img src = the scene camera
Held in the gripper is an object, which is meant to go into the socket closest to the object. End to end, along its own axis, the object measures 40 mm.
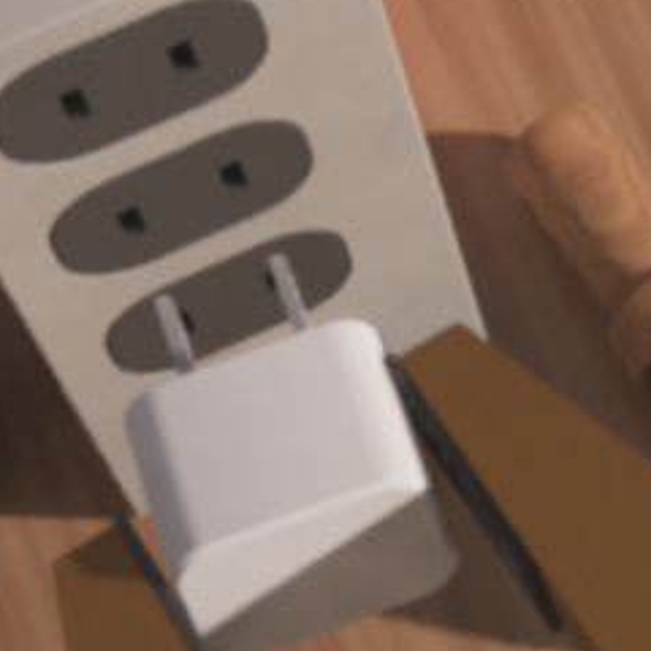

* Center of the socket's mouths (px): (129, 82)
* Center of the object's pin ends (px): (225, 291)
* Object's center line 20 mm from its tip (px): (270, 428)
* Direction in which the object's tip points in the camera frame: [-0.34, -0.69, 0.64]
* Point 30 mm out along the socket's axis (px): (234, 310)

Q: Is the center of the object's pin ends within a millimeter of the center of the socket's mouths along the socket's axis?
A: No
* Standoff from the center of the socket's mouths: 26.5 mm
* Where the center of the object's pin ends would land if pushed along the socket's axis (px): (133, 91)
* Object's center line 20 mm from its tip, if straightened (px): (297, 449)

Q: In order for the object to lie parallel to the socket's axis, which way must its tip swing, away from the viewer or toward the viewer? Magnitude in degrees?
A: 17° toward

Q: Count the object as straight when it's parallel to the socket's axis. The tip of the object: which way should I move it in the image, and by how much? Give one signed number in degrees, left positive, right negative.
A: 5°

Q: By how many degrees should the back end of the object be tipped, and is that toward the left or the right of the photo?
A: 5°, toward the right.

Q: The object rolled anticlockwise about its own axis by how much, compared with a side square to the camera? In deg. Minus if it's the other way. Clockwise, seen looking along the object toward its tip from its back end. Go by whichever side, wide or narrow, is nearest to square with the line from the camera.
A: 3

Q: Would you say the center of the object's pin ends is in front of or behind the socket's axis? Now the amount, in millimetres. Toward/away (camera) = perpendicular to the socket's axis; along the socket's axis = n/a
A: 2.2 mm behind

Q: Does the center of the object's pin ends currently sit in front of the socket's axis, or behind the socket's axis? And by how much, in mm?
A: 2.2 mm behind

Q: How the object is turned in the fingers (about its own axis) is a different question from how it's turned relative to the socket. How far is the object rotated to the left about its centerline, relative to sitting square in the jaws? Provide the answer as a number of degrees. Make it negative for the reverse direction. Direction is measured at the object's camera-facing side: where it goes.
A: -4
